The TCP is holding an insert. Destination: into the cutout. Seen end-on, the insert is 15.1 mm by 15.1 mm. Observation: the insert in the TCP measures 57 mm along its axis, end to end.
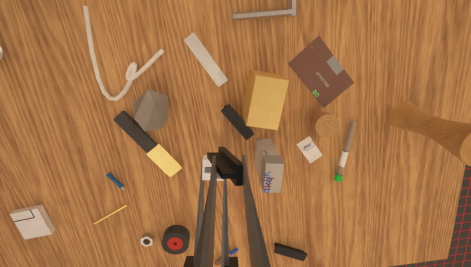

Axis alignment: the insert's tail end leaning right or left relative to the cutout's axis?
right
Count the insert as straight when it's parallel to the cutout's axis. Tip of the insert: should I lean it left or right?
Right.
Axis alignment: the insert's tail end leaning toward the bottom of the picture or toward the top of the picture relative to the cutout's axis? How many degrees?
down, 3°
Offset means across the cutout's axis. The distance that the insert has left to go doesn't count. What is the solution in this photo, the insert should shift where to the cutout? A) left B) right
A
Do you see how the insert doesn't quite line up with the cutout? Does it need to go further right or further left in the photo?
It needs to go further left.
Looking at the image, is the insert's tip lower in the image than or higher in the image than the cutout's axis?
higher
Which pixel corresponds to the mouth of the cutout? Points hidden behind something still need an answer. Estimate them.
(212, 170)
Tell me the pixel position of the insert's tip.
(215, 154)
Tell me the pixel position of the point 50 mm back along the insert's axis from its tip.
(230, 172)
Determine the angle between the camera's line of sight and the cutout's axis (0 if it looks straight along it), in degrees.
15°
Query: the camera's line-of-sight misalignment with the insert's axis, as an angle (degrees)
19°
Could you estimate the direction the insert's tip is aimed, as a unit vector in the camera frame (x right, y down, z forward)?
[-0.27, -0.15, 0.95]
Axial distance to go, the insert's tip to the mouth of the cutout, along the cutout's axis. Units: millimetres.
Hard to tell from nearly end-on: roughly 0 to 15 mm. A side view would settle it.
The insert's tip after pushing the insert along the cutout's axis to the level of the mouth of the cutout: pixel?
(215, 152)
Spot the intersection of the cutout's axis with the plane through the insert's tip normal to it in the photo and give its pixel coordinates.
(212, 172)
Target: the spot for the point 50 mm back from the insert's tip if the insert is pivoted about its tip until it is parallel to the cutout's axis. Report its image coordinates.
(211, 169)
